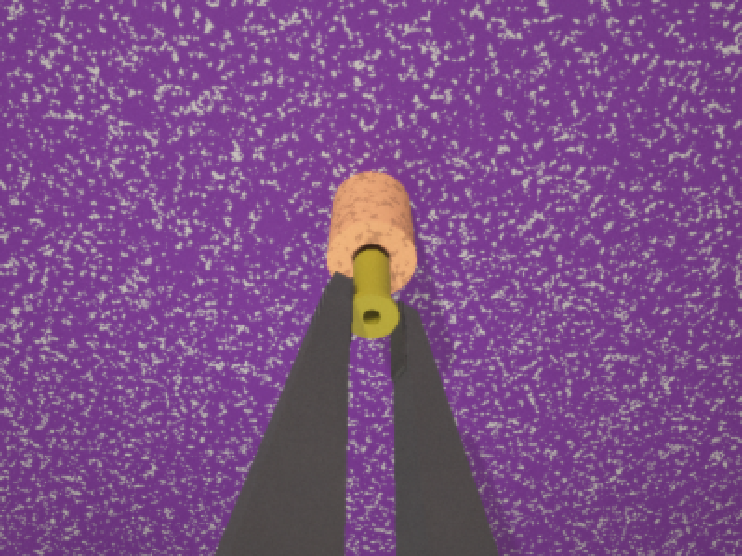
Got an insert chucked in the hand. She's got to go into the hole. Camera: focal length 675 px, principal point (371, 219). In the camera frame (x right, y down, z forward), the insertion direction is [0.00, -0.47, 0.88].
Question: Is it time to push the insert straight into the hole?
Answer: Yes. It's lined up and straight, so guide it straight in.

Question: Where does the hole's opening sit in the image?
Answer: (371, 260)

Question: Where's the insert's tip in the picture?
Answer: (371, 265)

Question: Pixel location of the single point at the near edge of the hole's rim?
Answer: (371, 244)

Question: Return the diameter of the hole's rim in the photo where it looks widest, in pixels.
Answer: 36 px

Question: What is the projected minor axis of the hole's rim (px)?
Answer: 31 px

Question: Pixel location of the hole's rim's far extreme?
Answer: (371, 276)

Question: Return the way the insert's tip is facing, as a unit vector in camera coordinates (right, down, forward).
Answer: [0.00, -0.47, 0.88]

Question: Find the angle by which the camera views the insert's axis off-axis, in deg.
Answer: 32°

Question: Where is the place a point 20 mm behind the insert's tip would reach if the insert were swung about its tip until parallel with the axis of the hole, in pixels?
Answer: (371, 308)

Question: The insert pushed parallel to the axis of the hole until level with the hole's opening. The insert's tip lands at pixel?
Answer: (371, 260)
